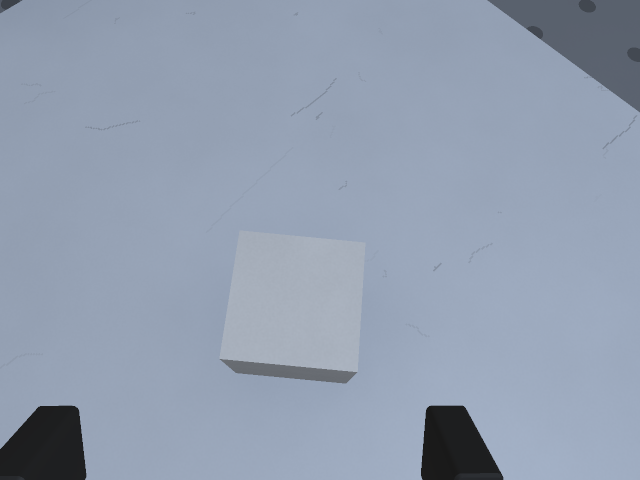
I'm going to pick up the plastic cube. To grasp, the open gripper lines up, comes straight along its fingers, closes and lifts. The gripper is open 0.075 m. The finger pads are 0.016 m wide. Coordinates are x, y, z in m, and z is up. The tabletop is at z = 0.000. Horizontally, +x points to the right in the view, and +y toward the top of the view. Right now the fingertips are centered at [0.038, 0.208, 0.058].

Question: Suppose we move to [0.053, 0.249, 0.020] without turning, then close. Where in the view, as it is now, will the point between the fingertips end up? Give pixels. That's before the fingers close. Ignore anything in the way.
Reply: [319, 303]

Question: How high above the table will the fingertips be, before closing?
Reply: 0.020 m

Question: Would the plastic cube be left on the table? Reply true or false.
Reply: false

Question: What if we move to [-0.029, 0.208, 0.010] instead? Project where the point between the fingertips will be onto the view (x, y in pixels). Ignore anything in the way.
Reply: [51, 438]

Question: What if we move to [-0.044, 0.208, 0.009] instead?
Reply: [3, 438]

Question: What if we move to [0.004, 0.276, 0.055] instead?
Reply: [144, 173]
